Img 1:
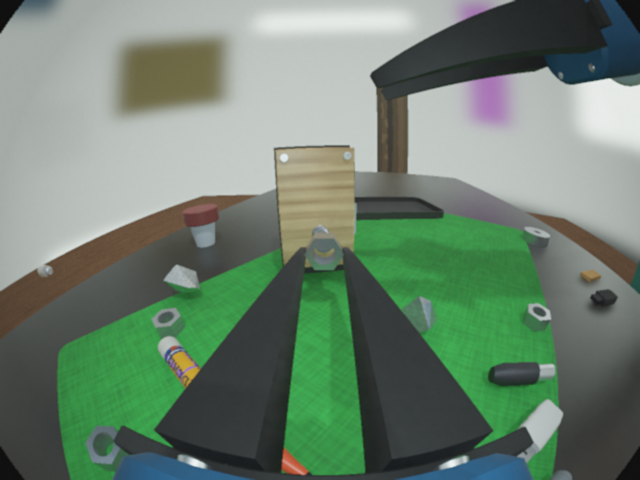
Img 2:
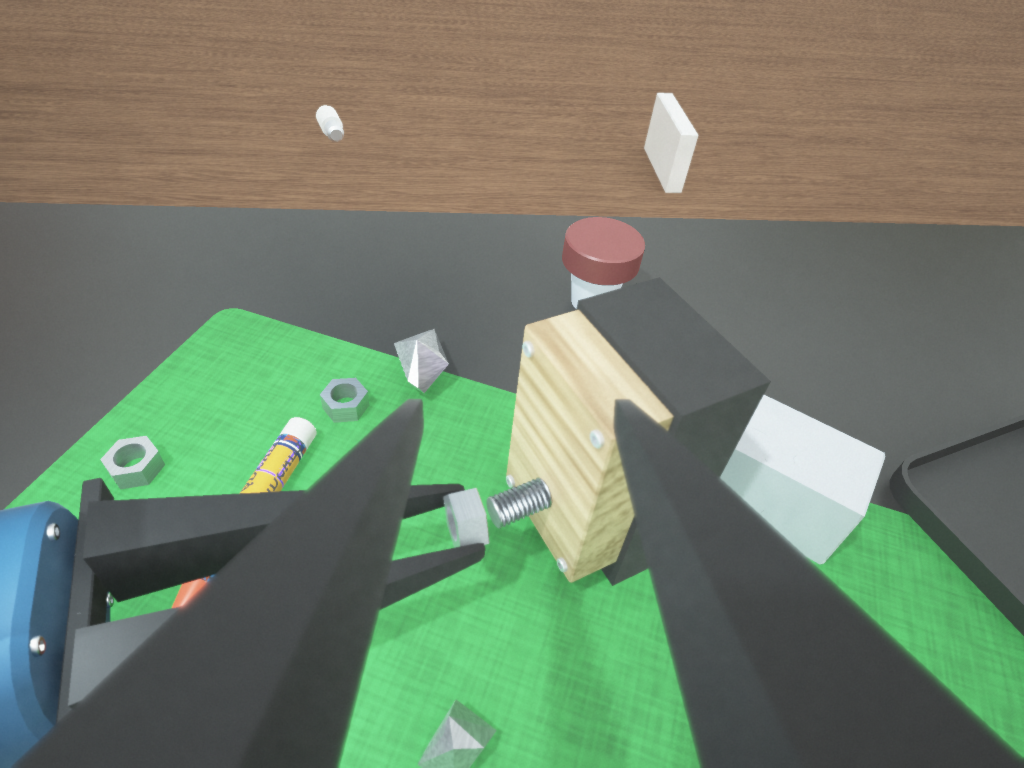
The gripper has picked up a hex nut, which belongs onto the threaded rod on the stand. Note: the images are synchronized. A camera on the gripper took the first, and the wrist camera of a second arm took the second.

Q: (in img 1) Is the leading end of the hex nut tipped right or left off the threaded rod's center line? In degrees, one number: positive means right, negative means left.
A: 8
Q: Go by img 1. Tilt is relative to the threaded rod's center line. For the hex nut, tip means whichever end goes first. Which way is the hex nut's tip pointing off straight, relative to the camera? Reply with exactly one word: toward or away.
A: away
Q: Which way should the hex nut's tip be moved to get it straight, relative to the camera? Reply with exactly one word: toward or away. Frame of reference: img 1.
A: toward
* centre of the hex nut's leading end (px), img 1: (324, 247)
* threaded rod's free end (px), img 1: (324, 244)
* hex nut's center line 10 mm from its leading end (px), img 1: (324, 254)
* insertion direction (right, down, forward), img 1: [-0.13, -0.36, 0.92]
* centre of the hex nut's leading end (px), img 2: (479, 516)
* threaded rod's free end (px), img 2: (493, 513)
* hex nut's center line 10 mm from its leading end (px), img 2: (452, 522)
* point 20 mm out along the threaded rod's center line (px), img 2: (440, 534)
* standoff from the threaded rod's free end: 4.7 mm
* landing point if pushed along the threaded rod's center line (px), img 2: (491, 511)
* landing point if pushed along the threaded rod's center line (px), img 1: (323, 244)
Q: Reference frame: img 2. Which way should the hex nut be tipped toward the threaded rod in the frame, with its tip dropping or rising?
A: rising
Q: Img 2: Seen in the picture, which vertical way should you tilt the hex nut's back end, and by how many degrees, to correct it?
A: Down, 8°
